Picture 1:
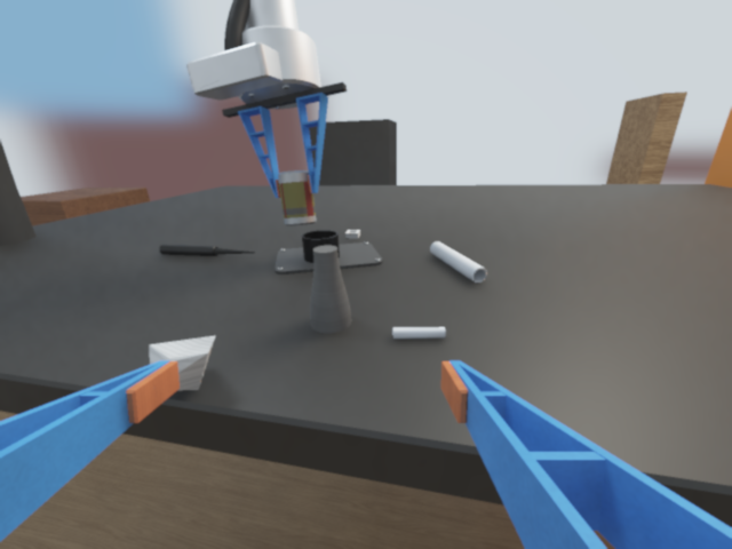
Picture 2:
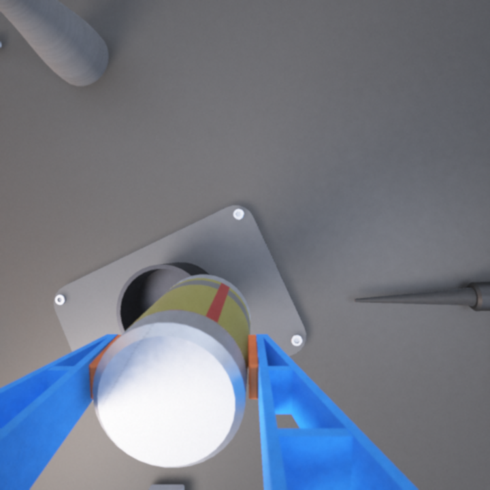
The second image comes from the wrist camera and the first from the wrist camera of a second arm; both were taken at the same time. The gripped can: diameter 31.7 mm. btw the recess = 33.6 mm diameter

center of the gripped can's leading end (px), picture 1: (300, 224)
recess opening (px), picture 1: (320, 234)
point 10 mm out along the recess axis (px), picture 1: (319, 224)
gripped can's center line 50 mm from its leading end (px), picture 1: (294, 172)
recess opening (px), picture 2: (161, 312)
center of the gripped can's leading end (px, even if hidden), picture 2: (205, 318)
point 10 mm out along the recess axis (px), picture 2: (150, 317)
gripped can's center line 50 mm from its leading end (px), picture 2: (166, 400)
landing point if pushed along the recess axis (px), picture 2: (211, 312)
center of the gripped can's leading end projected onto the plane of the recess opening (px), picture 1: (301, 233)

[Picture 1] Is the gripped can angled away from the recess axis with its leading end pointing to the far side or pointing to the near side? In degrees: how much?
near side, 8.9°

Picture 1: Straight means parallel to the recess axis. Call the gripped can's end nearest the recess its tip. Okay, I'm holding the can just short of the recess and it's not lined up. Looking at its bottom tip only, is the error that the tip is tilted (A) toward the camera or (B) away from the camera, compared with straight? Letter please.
A

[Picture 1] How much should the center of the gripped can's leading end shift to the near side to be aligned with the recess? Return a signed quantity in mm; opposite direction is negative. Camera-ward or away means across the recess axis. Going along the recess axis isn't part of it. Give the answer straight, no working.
8

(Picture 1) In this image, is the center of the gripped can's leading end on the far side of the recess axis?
yes
